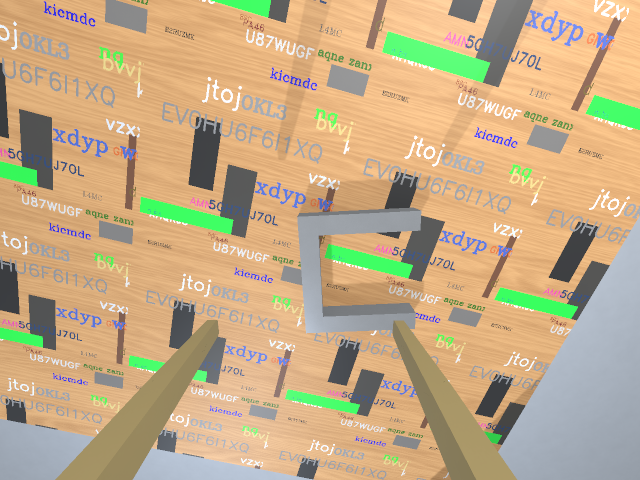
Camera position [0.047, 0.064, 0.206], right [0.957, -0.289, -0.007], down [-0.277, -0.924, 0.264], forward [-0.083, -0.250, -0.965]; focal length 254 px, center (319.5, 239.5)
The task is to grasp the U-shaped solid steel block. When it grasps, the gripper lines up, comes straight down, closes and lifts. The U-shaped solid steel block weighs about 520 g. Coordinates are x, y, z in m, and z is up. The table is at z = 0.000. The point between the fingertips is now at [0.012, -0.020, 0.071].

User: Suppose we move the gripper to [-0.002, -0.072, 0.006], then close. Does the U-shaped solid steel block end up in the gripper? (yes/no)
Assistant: no

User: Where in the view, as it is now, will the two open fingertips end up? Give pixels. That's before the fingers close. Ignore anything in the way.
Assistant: [254, 334] and [371, 335]

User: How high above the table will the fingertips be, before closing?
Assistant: 0.006 m
